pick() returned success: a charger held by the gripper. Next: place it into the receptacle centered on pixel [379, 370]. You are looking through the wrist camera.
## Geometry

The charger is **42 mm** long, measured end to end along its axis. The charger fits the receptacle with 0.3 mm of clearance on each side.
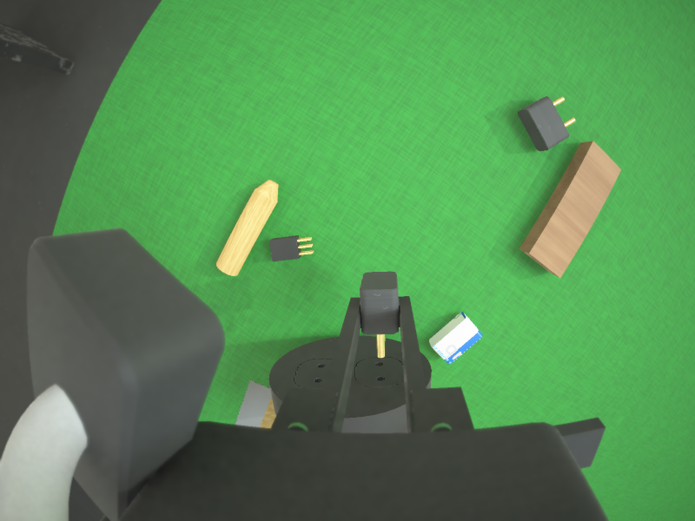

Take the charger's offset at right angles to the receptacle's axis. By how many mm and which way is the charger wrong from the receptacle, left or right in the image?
1.2 mm right
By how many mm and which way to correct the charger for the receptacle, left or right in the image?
1.2 mm left
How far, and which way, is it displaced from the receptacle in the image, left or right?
1.2 mm right
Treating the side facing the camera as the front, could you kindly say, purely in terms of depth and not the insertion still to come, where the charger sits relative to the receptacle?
In front of it
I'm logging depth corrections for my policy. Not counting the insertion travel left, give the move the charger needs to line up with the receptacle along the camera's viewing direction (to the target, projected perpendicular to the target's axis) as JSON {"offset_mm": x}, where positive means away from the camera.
{"offset_mm": 16.1}
